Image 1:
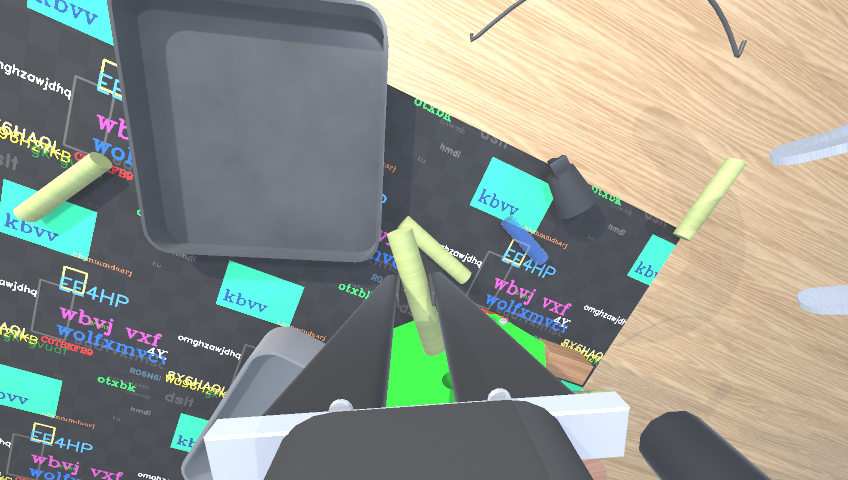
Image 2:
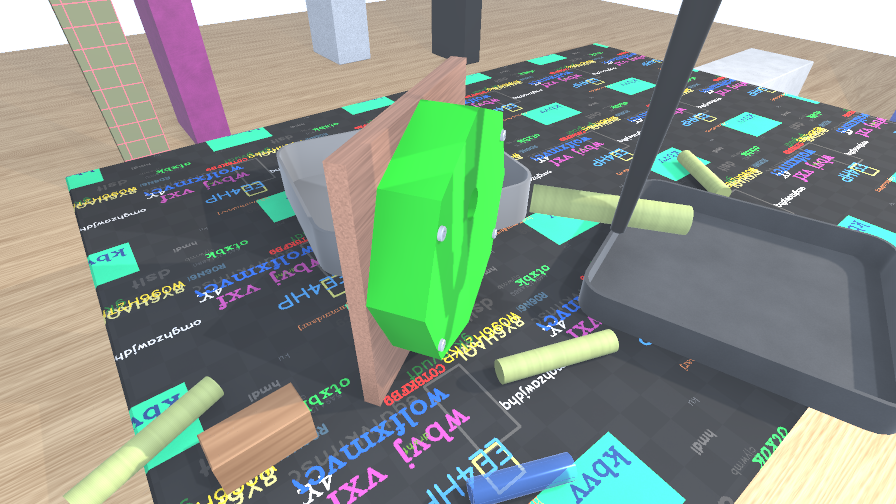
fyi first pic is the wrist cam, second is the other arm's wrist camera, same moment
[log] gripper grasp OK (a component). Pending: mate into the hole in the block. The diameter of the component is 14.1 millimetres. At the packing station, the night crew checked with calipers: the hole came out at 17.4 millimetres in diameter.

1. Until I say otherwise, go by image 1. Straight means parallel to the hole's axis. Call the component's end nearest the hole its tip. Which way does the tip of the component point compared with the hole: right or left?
Right
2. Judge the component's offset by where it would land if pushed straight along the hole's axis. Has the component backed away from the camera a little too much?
No
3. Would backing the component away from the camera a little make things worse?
No
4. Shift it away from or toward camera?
Away
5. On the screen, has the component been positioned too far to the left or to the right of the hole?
It has been positioned too far to the left.
